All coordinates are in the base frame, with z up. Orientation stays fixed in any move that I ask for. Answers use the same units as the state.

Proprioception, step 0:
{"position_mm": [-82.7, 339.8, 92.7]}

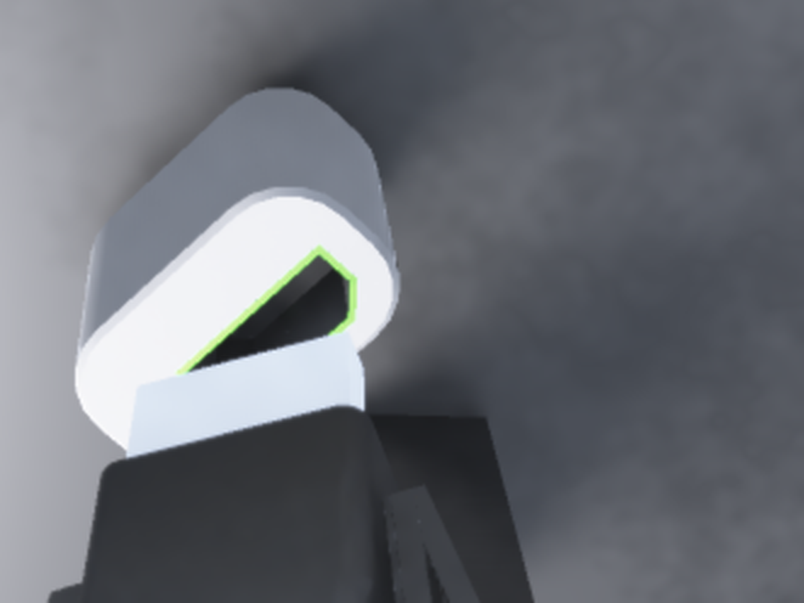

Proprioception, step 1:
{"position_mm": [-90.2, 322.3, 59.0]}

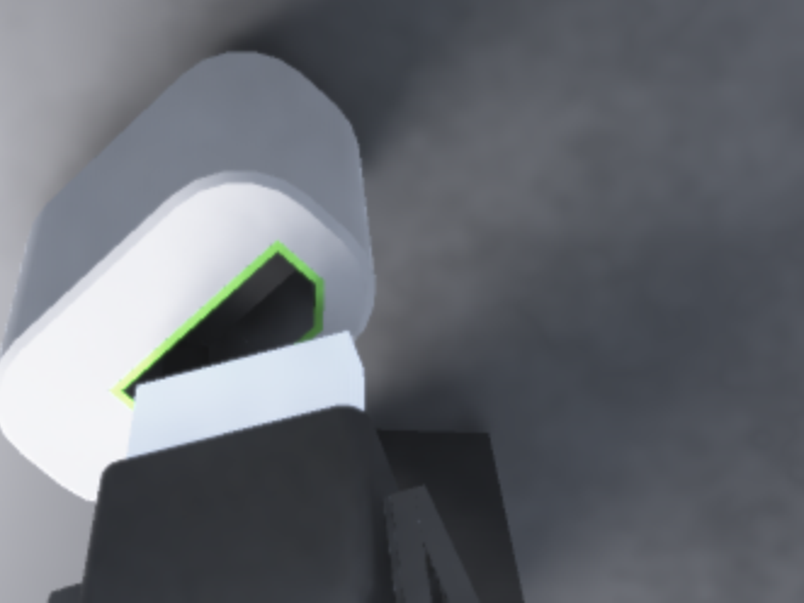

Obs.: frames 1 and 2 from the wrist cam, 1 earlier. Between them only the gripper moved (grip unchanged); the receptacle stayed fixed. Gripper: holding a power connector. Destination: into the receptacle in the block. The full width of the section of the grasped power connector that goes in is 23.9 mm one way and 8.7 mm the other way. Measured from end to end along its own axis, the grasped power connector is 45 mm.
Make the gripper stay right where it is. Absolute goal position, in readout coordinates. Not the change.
[-90.2, 322.3, 59.0]

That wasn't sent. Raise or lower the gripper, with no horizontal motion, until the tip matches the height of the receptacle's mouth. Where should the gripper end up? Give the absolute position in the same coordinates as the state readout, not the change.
[-90.2, 322.3, 55.0]
